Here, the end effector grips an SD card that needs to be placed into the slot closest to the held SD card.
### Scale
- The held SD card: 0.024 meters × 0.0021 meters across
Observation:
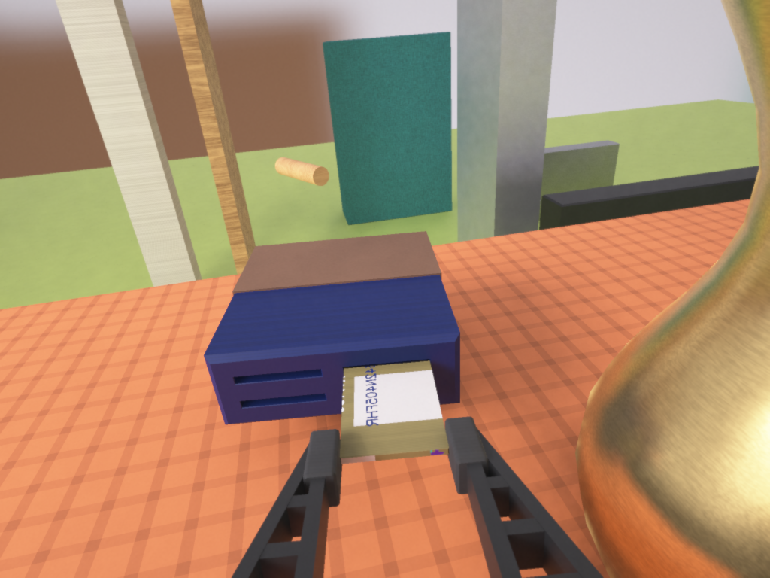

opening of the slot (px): [387, 366]
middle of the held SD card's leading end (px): [387, 367]
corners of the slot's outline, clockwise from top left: [343, 367], [430, 359], [430, 366], [344, 374]
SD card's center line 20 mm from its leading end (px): [391, 417]
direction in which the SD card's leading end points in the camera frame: [-0.05, -0.46, 0.88]
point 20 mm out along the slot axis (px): [391, 417]
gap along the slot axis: 0.2 mm
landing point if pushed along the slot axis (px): [387, 366]
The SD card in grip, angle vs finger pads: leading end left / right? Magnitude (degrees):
0°
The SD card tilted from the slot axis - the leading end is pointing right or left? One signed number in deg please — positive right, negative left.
0
